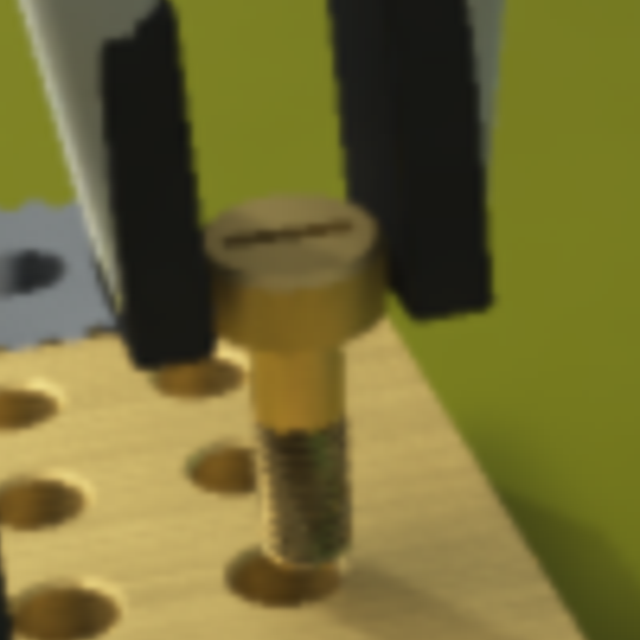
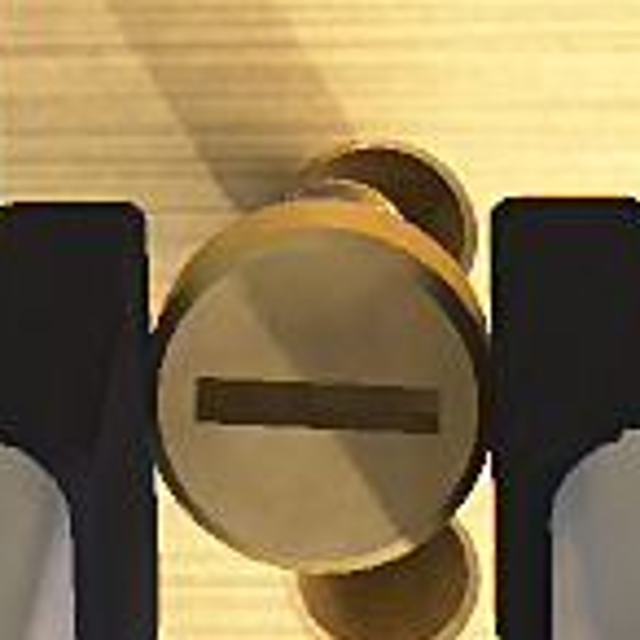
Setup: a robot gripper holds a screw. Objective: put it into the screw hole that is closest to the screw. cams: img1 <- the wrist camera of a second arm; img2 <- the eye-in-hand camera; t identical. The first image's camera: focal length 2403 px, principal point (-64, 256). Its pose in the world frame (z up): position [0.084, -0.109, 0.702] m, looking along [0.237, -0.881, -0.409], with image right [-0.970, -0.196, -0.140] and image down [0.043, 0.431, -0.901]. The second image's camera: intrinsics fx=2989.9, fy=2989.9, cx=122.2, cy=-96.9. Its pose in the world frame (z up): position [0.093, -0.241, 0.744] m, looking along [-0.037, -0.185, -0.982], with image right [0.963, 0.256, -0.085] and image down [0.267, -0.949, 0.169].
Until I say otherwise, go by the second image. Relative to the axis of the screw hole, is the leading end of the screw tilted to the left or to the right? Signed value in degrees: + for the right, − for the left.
1
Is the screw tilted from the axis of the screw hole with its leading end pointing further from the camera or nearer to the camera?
further
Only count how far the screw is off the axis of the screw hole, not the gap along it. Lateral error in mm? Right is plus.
-2.0 mm
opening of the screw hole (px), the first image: (285, 572)
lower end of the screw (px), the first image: (306, 543)
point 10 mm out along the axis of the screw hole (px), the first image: (276, 471)
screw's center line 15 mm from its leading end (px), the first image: (297, 393)
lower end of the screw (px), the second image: (337, 251)
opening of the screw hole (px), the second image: (376, 235)
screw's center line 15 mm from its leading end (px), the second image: (328, 320)
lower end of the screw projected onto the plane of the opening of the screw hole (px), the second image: (338, 237)
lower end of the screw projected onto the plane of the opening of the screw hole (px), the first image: (309, 568)
